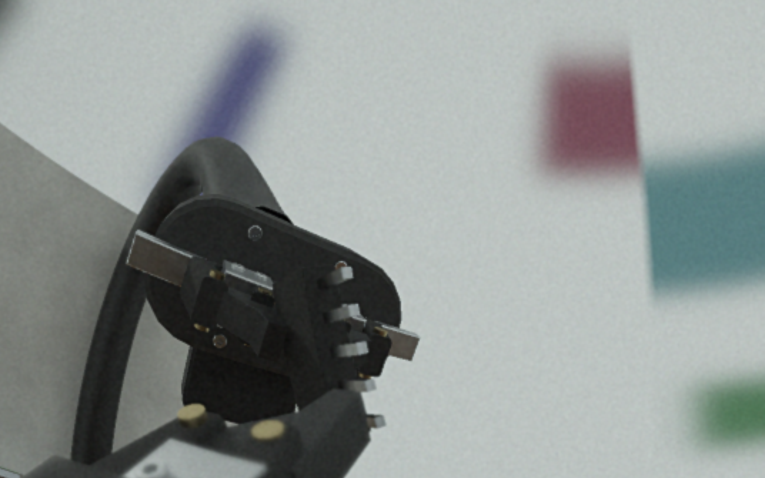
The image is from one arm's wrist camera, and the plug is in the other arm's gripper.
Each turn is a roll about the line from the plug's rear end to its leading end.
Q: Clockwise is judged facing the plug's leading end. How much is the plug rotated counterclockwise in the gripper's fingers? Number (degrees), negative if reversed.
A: 25

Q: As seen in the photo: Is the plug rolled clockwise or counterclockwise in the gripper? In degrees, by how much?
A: Counterclockwise, 25°

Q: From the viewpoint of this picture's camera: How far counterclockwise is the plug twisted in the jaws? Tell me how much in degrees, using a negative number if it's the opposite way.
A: 25

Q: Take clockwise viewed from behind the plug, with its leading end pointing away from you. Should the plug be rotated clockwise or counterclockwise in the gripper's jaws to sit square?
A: Counterclockwise
